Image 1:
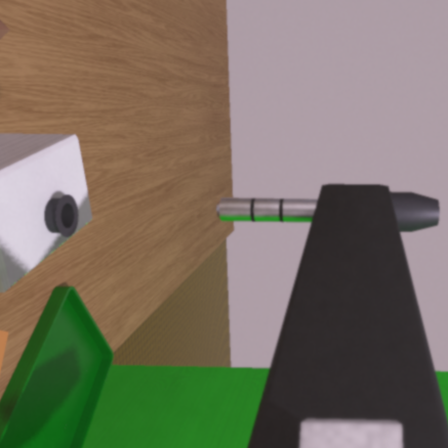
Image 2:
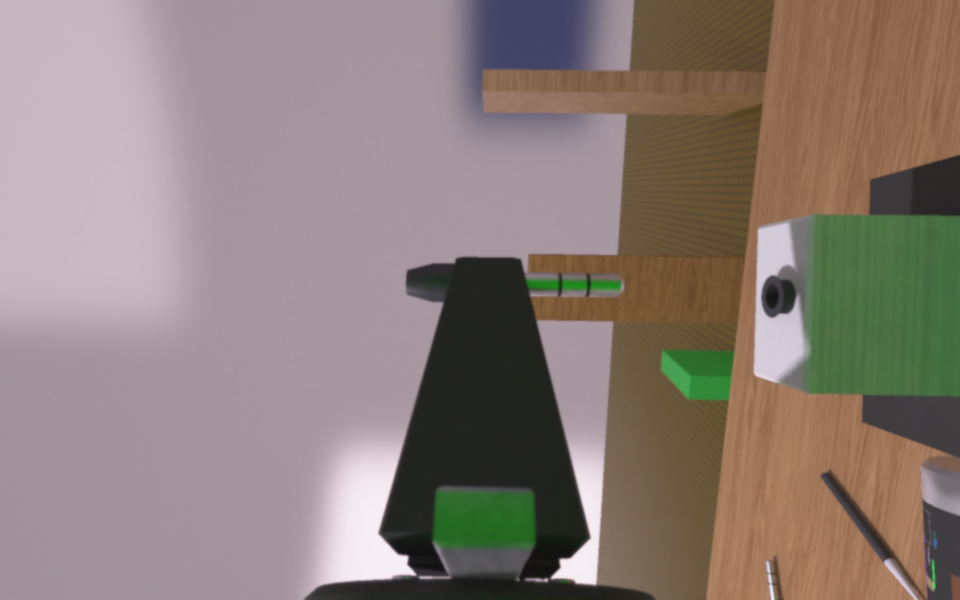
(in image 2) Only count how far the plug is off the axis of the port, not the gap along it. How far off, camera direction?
1.6 mm too far from the camera.
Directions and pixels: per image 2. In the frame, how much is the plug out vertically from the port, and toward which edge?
2.3 mm, toward the top edge
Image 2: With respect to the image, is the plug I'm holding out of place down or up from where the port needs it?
up
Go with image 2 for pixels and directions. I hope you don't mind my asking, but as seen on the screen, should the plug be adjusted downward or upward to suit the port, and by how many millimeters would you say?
Downward, 2.3 mm
